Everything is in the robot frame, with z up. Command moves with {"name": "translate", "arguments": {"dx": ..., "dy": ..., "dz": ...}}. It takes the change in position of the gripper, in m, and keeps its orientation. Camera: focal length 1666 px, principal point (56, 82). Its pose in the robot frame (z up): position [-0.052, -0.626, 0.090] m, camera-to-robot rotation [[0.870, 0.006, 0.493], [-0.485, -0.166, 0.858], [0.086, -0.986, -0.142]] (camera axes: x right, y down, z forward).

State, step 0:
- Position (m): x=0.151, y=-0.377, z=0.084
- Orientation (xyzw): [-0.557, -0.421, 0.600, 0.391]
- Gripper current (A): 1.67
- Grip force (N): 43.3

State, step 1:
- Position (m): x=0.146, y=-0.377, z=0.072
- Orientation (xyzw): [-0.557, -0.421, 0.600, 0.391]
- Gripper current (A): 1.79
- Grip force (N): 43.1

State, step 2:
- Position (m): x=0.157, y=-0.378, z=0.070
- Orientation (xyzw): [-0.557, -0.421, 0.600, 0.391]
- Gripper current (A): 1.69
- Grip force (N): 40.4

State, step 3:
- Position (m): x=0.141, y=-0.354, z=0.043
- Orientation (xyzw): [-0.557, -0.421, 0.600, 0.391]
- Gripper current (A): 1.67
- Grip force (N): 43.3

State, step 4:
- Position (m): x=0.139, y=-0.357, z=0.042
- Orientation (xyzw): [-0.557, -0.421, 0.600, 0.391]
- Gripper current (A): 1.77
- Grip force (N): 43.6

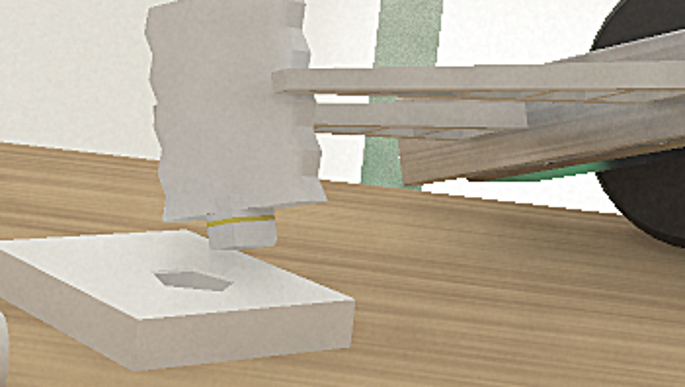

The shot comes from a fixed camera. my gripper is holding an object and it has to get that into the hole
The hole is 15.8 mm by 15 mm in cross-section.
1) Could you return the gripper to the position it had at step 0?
{"name": "translate", "arguments": {"dx": 0.012, "dy": -0.020, "dz": 0.042}}
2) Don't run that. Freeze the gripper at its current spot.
{"name": "translate", "arguments": {"dx": 0.000, "dy": 0.000, "dz": 0.000}}
